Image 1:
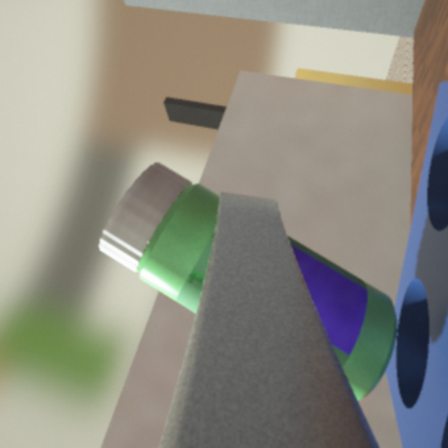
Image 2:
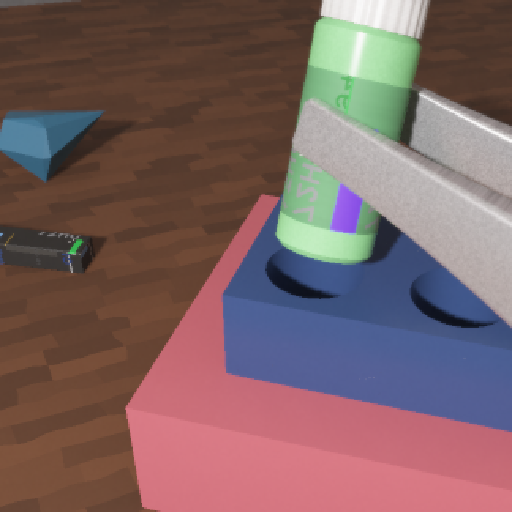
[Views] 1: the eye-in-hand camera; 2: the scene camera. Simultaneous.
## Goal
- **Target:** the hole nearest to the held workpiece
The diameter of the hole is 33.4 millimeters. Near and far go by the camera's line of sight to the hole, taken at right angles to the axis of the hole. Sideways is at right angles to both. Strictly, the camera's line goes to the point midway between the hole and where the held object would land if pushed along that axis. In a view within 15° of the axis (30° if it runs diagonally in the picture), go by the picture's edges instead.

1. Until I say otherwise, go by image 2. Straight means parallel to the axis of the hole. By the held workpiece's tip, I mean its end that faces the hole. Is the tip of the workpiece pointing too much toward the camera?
Yes
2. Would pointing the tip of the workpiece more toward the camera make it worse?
Yes
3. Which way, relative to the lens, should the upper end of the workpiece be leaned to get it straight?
Toward the lens
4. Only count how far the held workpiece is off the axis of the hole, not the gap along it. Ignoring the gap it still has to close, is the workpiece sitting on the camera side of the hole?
Yes
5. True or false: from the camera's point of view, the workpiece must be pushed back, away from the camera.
True
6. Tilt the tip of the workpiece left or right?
Right
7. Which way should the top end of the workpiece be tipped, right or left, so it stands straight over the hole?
It should be tipped left.
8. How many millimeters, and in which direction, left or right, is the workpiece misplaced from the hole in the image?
2.1 mm, right
